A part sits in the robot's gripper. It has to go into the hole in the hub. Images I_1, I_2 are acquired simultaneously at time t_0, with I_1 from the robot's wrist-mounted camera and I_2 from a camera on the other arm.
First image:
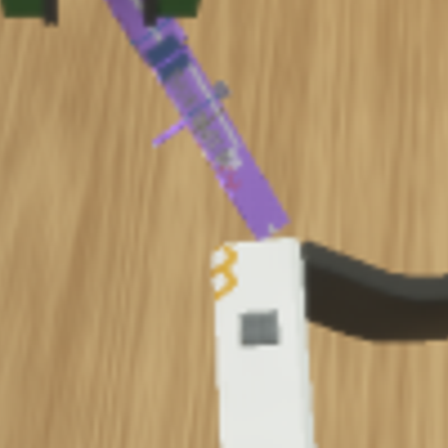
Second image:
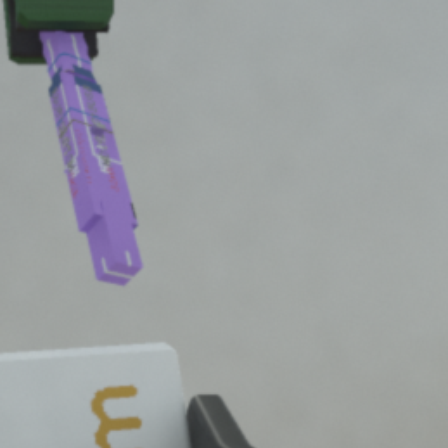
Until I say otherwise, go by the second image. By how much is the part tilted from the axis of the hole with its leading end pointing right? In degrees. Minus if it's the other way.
4

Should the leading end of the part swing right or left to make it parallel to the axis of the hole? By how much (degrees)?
Left, 4°

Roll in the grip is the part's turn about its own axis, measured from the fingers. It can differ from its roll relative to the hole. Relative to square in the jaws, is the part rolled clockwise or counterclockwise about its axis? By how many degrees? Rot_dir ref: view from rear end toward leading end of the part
Counterclockwise, 26°

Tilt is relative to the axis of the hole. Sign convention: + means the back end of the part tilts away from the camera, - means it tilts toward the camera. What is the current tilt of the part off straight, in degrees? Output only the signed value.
+14

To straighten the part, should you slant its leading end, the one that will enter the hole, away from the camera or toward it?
away

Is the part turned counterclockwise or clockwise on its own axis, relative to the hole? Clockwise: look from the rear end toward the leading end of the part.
Counterclockwise
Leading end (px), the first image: [266, 221]
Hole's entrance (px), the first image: [259, 328]
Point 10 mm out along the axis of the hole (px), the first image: [254, 292]
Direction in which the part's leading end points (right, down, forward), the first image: [0.42, 0.32, 0.85]
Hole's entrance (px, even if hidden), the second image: [57, 359]
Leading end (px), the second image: [120, 274]
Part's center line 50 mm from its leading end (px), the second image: [66, 54]
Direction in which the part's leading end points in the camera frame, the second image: [0.16, 0.81, -0.56]
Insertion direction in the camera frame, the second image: [0.11, 0.93, -0.34]
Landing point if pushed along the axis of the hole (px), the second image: [130, 350]
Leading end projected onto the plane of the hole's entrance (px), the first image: [271, 267]
